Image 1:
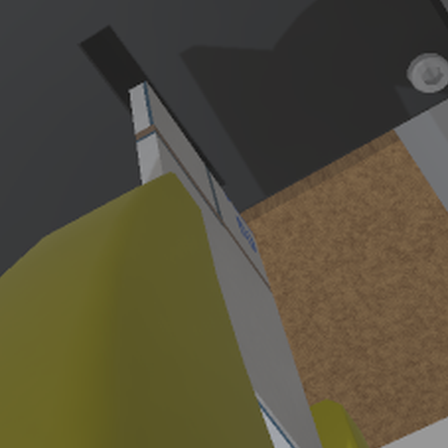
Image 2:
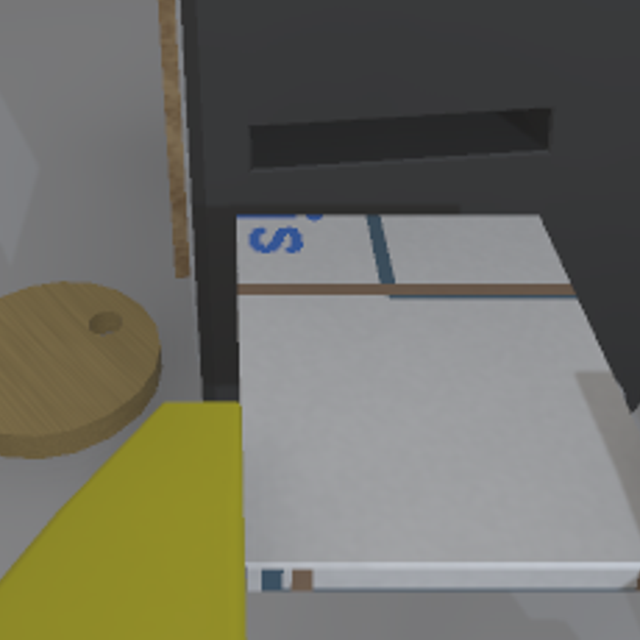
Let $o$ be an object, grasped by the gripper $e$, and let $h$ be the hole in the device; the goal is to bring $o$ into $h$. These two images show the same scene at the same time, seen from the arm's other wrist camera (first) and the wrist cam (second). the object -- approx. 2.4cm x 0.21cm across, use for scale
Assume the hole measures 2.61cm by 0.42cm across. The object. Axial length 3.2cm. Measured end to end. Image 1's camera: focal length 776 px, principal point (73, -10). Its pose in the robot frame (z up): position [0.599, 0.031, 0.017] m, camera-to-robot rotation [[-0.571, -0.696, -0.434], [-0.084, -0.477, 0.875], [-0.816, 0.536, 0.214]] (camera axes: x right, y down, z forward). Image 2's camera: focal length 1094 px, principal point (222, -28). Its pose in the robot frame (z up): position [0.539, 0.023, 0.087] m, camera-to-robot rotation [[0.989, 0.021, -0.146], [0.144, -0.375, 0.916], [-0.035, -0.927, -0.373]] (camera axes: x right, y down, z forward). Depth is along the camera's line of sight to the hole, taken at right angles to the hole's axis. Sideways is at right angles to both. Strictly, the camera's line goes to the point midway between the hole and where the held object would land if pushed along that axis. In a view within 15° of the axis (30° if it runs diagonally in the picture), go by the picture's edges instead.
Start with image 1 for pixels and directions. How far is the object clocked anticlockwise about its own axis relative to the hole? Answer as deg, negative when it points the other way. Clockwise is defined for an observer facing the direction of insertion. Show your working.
Across its leading end, its midline runs from (185, 167) to (201, 159)
Matched to the hole, that would run from (185, 168) to (201, 159)
So it's rolled about 2° clockwise
So: -2
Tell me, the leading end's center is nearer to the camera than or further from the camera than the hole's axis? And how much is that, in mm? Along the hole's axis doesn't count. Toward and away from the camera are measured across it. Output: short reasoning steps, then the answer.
Image 1: leading end at (193, 163), hole at (155, 117)
Image 2: leading end at (386, 224), hole at (401, 140)
Let g be the gap along the axis, d the offset away from image 1's camera, and s the offset to the right in image 1
s ≈ 3.5 mm
In image 1 it looks 5.6 mm out along the axis: 0.48 g + 0.88 d - 0.03 s = 5.6
In image 2 it looks 5.7 mm out along the axis: 0.54 g - 0.6 d + 0.59 s = 5.7
Solving: g = 8.7 mm, d = 1.8 mm
So: 1.8 mm further
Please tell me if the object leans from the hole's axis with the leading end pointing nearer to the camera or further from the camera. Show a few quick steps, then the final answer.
If it were straight, the object would be seen about 32° from end-on
It's seen about 35° from end-on
Its back end leans 35 - 32 = 3° further from the camera, so its leading end points nearer to the camera
So: nearer
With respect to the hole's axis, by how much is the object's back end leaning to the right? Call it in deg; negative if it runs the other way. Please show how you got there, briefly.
Leading end at (193, 163)
20 mm back along its center line: (225, 294)
If it were straight, that would be at (218, 285)
The difference has a component of 5.6 px to the right
At about 11.42 px/mm, that's 5.6 / 11.42 = 0.5 mm
Its back end leans asin(0.5 / 20) = 1° that way, so its leading end points to the left
So: 1
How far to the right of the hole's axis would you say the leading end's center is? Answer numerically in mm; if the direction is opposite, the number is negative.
3.5
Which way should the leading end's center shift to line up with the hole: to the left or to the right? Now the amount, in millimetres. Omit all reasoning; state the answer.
3.5 mm left
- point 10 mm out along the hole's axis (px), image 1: (161, 160)
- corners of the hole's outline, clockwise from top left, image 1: (80, 45), (109, 26), (226, 185), (197, 201)
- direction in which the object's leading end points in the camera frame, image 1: [0.00, -0.37, 0.93]
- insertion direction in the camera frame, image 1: [0.04, -0.32, 0.95]
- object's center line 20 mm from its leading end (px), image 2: (430, 411)
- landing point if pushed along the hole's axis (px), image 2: (366, 166)
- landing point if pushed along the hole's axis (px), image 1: (185, 125)
